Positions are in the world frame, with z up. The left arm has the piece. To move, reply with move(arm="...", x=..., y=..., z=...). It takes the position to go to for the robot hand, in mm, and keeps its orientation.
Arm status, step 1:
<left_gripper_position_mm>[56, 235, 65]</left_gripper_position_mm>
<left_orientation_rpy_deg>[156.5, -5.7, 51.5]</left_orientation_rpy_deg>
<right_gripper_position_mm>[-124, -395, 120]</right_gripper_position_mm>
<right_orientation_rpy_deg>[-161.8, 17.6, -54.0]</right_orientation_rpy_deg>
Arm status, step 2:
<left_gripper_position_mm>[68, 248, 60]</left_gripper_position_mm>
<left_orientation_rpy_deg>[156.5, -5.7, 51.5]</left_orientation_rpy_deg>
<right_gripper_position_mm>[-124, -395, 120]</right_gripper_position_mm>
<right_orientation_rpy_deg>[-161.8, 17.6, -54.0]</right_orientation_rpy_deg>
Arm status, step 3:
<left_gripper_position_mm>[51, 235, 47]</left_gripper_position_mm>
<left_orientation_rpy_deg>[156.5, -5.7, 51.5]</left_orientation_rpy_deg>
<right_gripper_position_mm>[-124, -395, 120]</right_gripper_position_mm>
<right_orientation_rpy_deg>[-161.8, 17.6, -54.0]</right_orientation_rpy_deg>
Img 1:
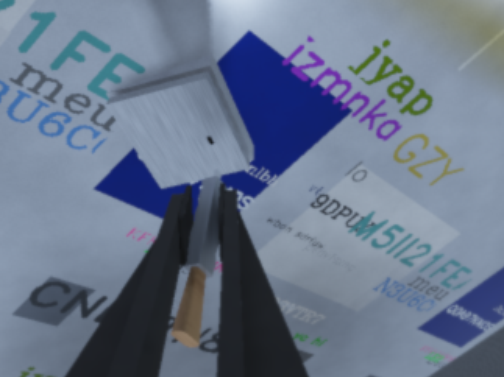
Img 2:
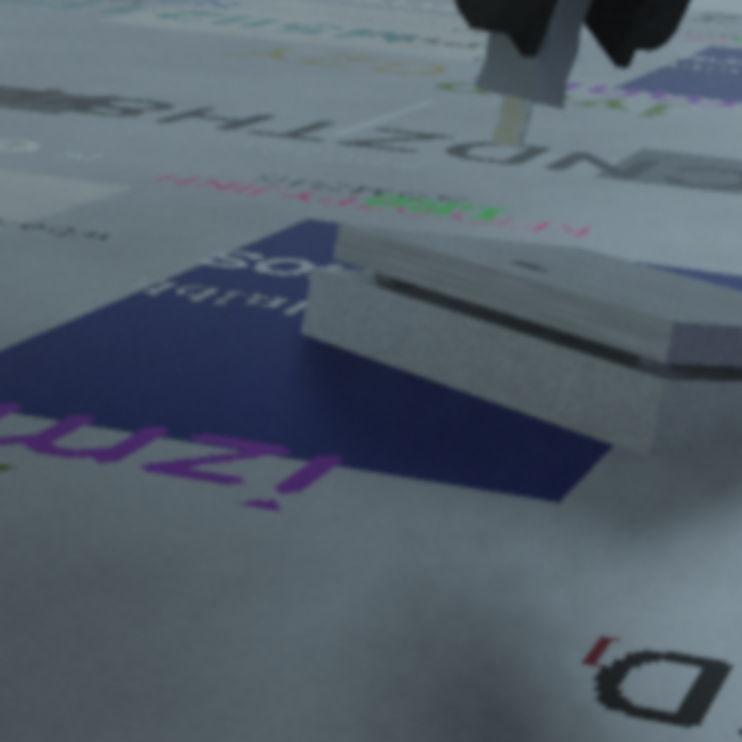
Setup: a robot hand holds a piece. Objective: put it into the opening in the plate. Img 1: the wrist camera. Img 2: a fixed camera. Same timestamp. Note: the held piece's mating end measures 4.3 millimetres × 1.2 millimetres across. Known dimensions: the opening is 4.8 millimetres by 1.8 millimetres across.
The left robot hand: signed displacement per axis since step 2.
[-17, -13, -13]
